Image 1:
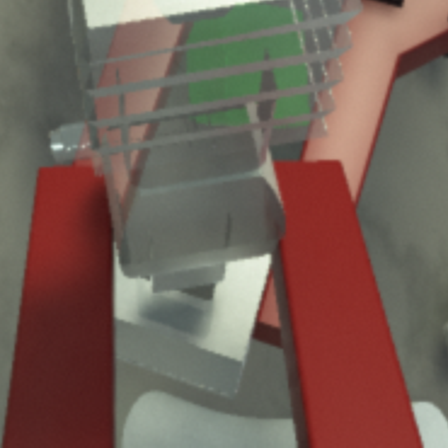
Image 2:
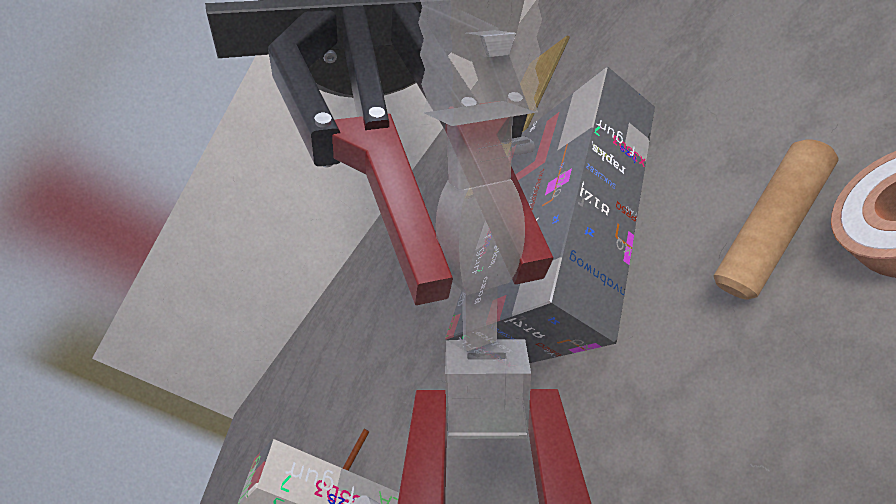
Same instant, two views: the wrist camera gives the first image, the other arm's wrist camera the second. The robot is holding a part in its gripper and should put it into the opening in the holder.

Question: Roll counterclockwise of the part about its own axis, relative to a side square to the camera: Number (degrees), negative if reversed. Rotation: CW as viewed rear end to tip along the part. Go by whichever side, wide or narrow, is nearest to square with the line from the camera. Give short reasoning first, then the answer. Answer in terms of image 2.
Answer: Across its tip, its midline runs from [465, 349] to [494, 339]
Square to the camera, that would run from [463, 344] to [496, 344]
So it's rolled about 30° counterclockwise
So: +30

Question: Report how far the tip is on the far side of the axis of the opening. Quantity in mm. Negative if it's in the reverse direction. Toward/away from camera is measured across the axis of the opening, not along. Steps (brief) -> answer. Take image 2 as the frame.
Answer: Image 2: tip at [480, 344], opening at [486, 356]
Image 1: tip at [186, 281], opening at [175, 278]
Let g be the gap along the axis, d the offset away from image 2's camera, and s the offset to the right in image 2
s ≈ -1.8 mm
In image 2 it looks 3.0 mm out along the axis: 0.79 g + 0.62 d = 3.0
In image 1 it looks -0.3 mm out along the axis: 0.27 g - 0.91 d + 0.3 s = -0.3
Solving: g = 3.2 mm, d = 0.7 mm
So: +0.7

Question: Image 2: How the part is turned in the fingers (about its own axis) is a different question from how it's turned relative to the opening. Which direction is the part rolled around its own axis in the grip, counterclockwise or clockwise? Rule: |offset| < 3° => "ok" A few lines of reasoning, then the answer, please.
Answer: Across its tip, its midline runs from [465, 349] to [494, 339]
Square in the fingers, that would run from [464, 348] to [495, 341]
So it's rolled about 8° counterclockwise
So: Counterclockwise

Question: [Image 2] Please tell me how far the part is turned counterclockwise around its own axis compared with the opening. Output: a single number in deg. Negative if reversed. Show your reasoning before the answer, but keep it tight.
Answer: Across its tip, its midline runs from [465, 349] to [494, 339]
Matched to the opening, that would run from [463, 344] to [496, 344]
So it's rolled about 28° counterclockwise
So: +28

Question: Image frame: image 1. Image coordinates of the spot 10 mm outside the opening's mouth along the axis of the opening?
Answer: [176, 255]

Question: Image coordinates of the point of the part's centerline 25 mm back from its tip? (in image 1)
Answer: [190, 217]

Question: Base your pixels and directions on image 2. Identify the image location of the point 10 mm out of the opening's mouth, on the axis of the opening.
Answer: [486, 325]

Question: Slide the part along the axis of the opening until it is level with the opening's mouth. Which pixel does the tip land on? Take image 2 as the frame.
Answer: [480, 354]

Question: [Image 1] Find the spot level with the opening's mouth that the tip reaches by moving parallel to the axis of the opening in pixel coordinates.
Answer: [186, 288]
